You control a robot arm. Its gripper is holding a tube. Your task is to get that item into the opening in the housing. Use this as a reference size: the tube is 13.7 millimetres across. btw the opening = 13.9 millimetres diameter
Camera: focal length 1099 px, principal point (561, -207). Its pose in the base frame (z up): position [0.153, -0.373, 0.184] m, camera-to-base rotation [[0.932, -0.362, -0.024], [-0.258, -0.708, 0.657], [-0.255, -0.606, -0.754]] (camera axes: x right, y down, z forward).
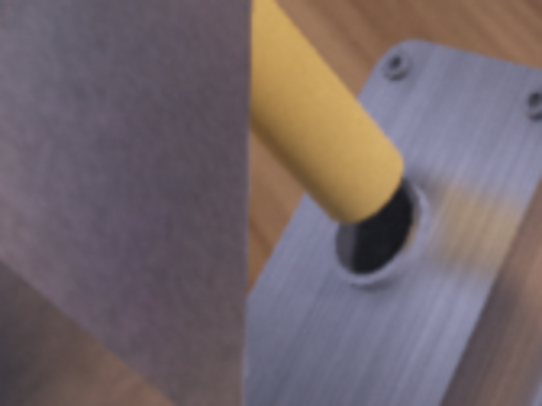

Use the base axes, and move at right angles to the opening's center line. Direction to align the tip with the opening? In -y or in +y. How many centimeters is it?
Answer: 0.56 cm -y
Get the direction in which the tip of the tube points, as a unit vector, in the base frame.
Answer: [0.12, -0.35, -0.93]
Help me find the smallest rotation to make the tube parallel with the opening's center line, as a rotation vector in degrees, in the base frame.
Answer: [11, -3, 3]
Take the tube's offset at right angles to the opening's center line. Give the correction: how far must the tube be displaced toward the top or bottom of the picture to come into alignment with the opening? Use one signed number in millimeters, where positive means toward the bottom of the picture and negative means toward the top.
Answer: +4.3 mm
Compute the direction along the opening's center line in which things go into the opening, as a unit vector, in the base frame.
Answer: [0.18, -0.15, -0.97]
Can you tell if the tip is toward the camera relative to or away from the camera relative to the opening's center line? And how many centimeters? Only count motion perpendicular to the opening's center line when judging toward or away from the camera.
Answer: 0.39 cm away
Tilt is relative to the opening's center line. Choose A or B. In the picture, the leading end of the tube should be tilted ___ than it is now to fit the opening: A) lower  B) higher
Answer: B
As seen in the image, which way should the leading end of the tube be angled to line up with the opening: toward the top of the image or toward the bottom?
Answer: top
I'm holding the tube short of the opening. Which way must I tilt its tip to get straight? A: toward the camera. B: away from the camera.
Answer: B
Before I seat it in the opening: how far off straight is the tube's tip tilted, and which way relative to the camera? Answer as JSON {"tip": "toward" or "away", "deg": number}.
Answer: {"tip": "toward", "deg": 7}
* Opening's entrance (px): (373, 227)
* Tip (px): (363, 183)
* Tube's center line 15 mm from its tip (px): (309, 121)
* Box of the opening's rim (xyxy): [335, 182, 413, 275]
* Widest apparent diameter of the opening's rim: 101 px
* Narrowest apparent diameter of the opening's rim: 68 px
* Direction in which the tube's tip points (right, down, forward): [0.44, 0.77, 0.47]
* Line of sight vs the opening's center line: 43 deg
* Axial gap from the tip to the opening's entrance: 0.32 cm
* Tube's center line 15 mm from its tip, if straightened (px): (304, 140)
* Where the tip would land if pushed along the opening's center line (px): (375, 191)
